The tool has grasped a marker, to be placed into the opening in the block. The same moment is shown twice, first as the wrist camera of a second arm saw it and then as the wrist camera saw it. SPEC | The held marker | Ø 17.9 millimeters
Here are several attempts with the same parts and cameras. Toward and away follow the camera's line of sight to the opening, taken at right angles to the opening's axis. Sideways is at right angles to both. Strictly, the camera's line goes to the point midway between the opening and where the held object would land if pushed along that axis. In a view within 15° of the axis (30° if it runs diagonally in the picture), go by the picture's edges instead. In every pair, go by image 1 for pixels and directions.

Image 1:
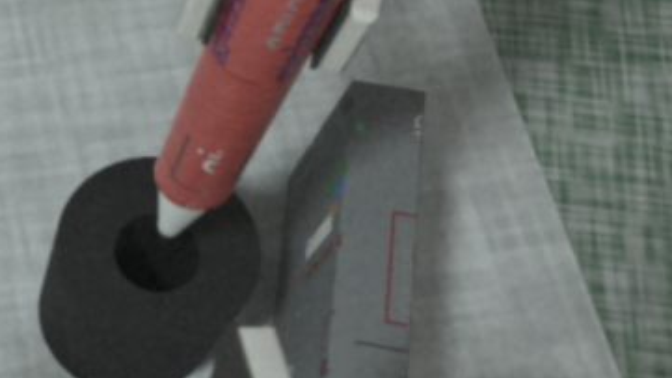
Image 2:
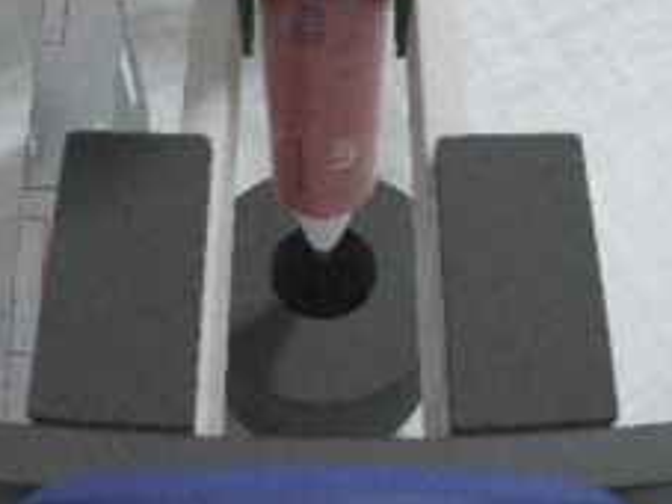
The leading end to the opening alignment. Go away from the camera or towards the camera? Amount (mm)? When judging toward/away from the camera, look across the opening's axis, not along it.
0.0 mm
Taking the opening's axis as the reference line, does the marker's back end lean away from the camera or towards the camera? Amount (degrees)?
0 deg
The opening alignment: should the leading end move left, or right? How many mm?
0.0 mm
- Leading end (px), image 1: (162, 241)
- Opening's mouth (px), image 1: (156, 252)

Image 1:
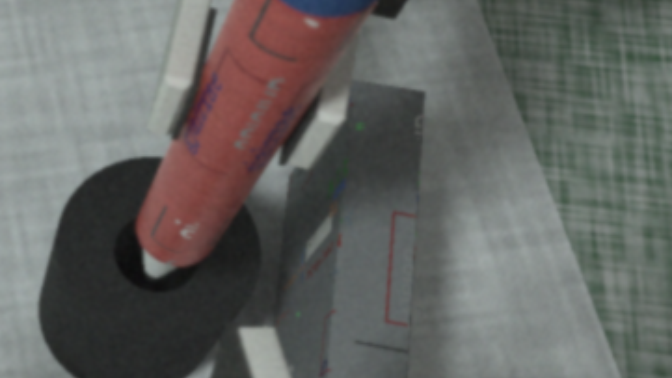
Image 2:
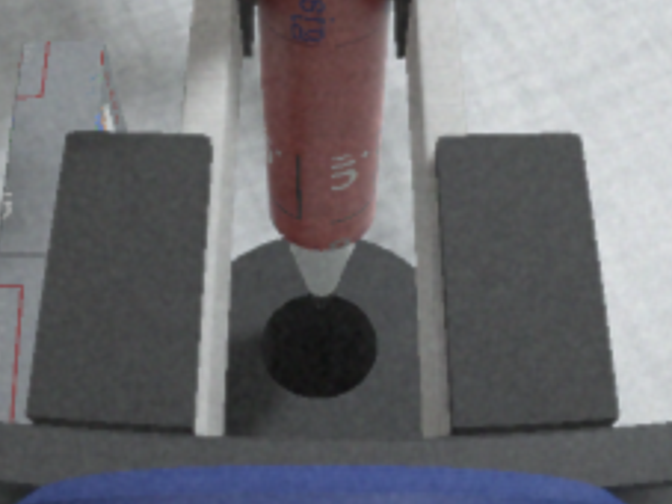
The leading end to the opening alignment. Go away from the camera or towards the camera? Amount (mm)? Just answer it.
7.8 mm away
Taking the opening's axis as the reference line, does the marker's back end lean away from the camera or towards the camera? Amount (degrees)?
5 deg towards
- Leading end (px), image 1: (149, 278)
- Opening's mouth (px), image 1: (156, 252)

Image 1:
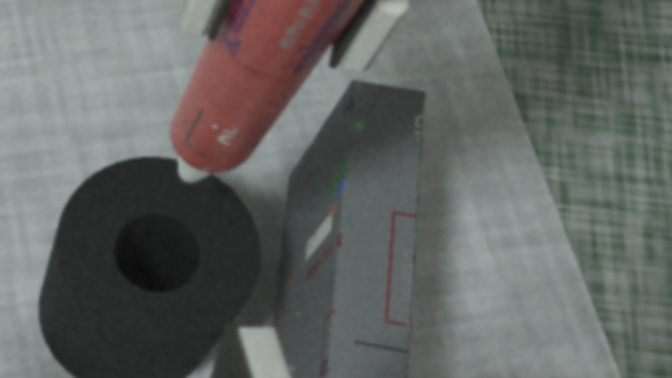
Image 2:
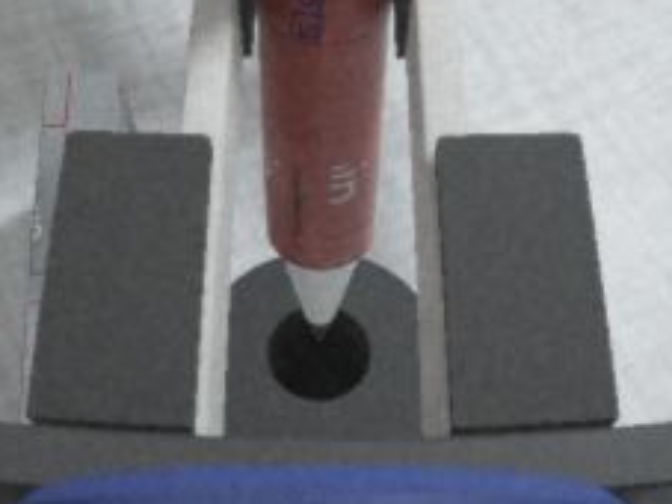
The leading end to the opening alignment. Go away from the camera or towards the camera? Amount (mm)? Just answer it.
6.0 mm towards
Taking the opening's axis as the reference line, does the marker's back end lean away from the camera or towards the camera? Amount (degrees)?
11 deg towards
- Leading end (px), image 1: (184, 182)
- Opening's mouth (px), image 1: (156, 252)
